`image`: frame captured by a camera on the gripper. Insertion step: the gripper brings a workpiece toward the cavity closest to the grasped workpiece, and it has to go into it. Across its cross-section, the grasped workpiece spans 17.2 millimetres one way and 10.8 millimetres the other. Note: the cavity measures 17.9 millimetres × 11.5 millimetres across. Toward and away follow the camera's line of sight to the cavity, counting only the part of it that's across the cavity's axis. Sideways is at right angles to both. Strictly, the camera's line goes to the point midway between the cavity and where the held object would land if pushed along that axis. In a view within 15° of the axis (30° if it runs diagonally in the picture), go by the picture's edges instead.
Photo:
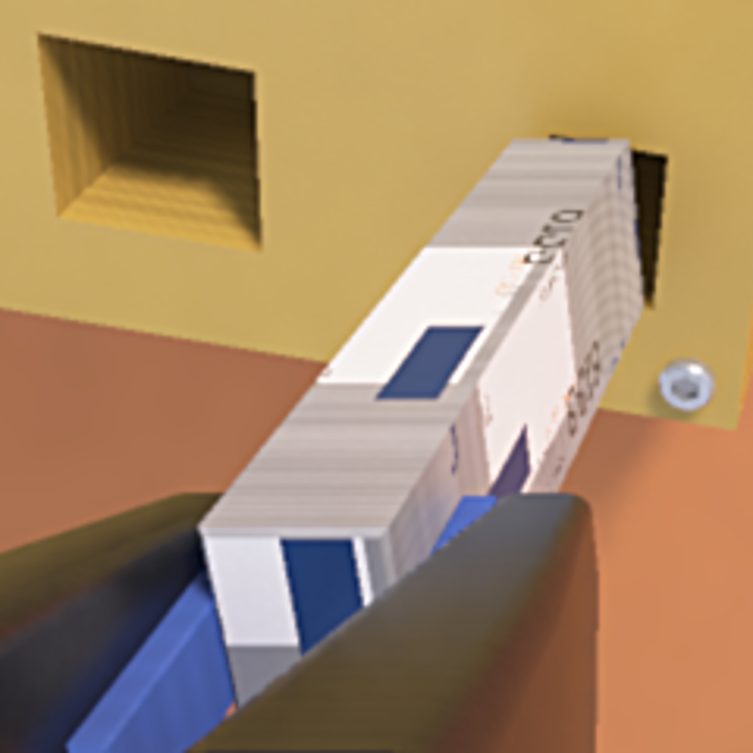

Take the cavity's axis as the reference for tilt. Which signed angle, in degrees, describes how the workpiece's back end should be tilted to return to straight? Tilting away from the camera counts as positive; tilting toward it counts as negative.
+7.7°
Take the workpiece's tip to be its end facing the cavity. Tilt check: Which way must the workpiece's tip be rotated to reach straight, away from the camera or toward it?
The tip must be rotated 7.7° toward the camera.
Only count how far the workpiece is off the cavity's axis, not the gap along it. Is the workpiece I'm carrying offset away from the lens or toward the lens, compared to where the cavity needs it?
It's offset toward the lens.
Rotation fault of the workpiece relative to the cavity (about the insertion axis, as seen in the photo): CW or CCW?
CCW
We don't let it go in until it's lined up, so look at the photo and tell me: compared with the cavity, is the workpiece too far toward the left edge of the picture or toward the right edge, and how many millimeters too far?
Toward the left edge, 1.9 mm
